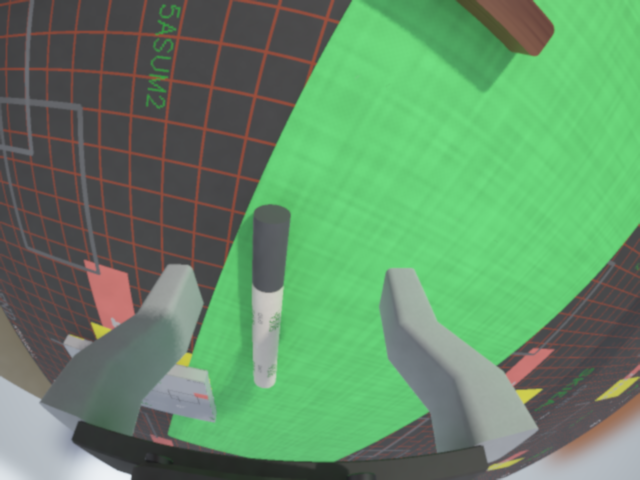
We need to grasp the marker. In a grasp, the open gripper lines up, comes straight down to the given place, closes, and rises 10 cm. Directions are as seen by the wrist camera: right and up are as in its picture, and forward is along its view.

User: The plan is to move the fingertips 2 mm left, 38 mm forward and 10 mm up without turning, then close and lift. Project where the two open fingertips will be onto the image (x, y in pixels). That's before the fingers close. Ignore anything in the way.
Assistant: (223, 252) and (360, 254)

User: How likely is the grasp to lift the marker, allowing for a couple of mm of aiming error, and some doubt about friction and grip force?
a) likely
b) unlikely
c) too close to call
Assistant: b
